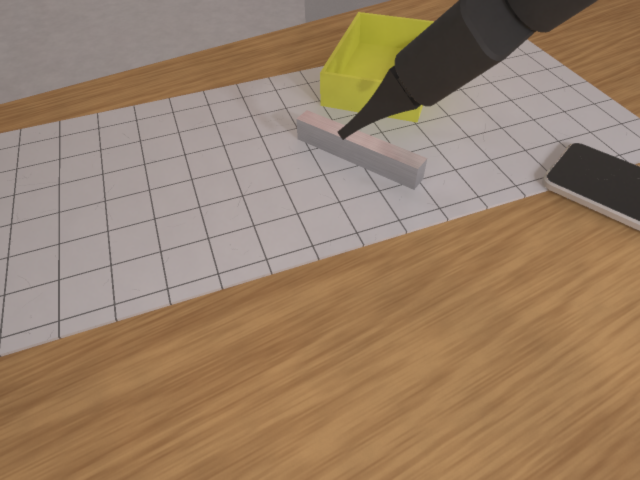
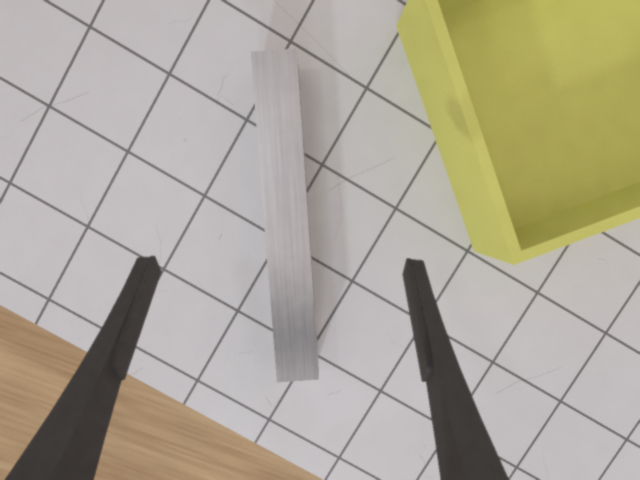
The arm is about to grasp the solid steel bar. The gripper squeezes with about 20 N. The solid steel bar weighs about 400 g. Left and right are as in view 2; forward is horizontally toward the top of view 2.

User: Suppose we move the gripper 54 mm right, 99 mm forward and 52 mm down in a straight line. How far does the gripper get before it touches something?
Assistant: About 49 mm
